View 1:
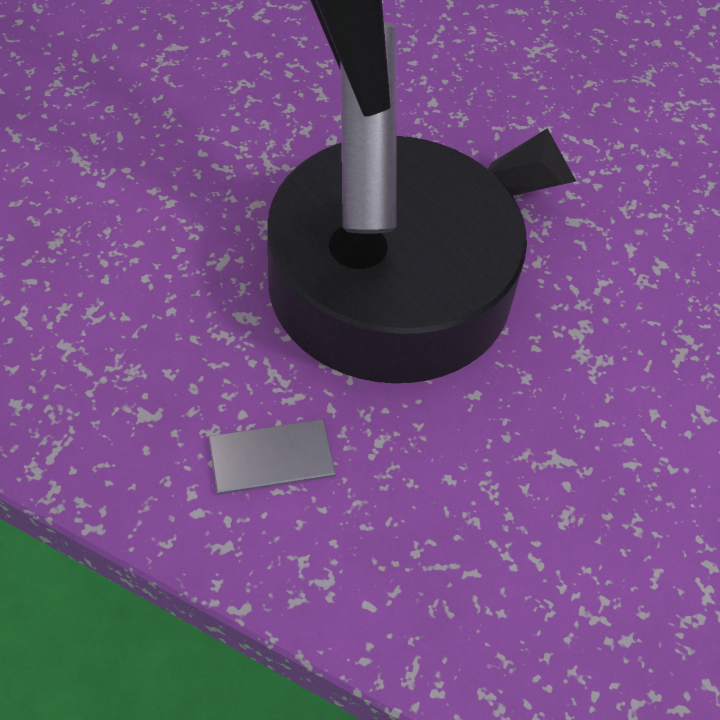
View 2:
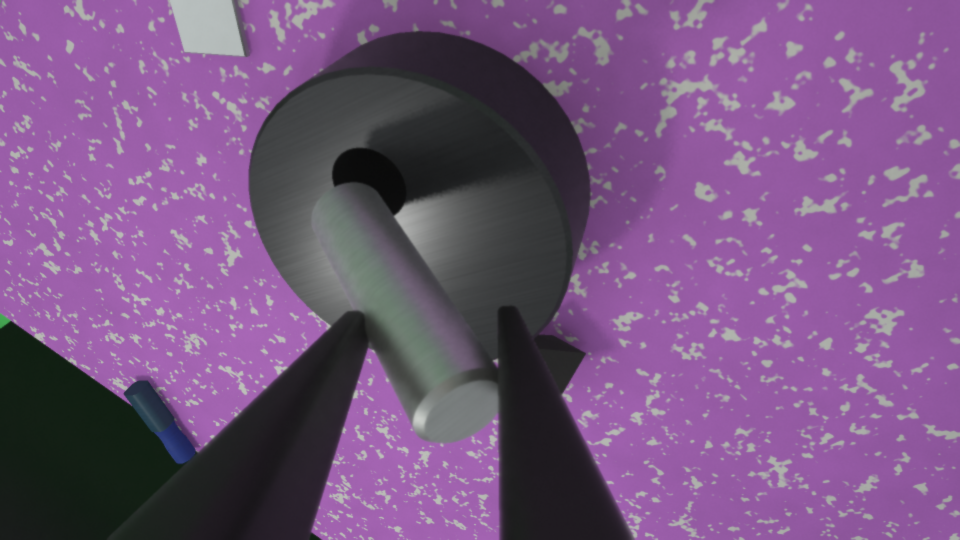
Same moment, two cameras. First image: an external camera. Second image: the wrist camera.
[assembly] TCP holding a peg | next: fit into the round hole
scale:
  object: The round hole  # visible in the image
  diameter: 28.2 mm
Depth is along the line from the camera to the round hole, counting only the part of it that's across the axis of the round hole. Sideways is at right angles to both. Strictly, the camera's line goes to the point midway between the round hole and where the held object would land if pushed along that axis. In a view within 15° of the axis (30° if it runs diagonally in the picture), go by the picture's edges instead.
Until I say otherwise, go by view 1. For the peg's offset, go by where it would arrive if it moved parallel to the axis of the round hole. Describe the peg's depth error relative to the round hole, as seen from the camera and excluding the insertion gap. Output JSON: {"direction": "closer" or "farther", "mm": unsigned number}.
{"direction": "closer", "mm": 1.6}

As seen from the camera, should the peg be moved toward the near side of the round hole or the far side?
far

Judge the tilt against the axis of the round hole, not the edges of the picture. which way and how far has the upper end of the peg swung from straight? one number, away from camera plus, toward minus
+43°

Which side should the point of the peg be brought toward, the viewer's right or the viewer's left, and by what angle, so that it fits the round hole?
The viewer's left, 6°

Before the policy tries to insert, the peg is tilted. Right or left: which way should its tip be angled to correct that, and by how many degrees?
Left, 6 degrees
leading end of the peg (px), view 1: (369, 231)
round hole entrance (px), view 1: (358, 245)
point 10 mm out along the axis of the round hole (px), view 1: (359, 232)
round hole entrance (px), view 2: (368, 185)
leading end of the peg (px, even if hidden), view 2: (346, 212)
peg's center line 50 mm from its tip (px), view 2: (400, 303)
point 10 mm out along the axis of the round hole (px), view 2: (356, 198)
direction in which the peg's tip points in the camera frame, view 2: [-0.44, -0.58, 0.68]
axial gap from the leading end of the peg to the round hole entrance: 0.0131 m
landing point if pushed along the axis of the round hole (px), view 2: (363, 194)
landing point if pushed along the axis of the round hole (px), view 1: (367, 249)

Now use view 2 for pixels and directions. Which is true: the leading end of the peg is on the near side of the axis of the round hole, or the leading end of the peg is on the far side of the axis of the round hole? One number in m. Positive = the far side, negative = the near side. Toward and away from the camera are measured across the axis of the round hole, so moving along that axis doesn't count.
+0.0048

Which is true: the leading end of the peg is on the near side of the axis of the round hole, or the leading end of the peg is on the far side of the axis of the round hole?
far side
